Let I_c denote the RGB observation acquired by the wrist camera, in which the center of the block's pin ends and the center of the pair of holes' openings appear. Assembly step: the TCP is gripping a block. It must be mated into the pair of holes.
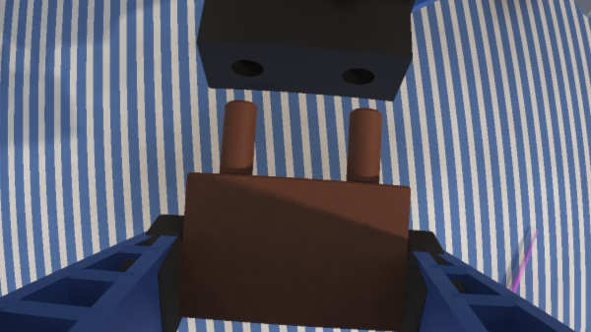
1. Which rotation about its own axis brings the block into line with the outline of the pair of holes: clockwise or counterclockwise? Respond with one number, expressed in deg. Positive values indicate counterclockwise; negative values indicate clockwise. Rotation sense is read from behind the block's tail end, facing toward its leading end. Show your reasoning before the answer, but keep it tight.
Across its leading end, its midline runs from (225, 103) to (381, 112)
Matched to the pair of holes, that would run from (225, 102) to (381, 113)
So it's rolled about 1° counterclockwise
Answer: -1
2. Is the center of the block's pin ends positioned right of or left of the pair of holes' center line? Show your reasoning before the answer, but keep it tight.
Leading end at (303, 106), pair of holes at (302, 71)
Gap along the axis ≈ 12.7 mm
Pushed straight in, it lands at (307, 52)
Its miss has a component of 3.1 px right
Scale that way ≈ 4.82 px/mm
Offset = 3.1 / 4.82 = 0.6 mm
Answer: right
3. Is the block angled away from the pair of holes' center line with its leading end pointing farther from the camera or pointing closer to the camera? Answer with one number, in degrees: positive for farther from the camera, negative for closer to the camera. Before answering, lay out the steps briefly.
If it were straight, the block would be seen about 63° from end-on
It's seen about 75° from end-on
Its tail end leans 75 - 63 = 12° farther from the camera, so its leading end points closer to the camera
Answer: -12
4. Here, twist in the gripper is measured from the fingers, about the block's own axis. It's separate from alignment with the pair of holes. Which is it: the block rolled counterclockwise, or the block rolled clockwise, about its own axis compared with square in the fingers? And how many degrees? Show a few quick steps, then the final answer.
Across its leading end, its midline runs from (225, 103) to (381, 112)
Square in the fingers, that would run from (225, 103) to (381, 113)
So it's rolled about 0°
Answer: 0°
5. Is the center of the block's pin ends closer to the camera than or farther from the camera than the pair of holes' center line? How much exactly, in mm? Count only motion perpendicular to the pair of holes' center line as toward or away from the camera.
7.9 mm closer
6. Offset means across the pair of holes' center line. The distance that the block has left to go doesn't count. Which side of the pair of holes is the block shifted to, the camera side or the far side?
The camera side, 7.9 mm.
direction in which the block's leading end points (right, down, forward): [0.06, -1.00, -0.03]
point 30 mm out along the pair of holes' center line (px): (293, 204)
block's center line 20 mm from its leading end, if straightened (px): (296, 206)
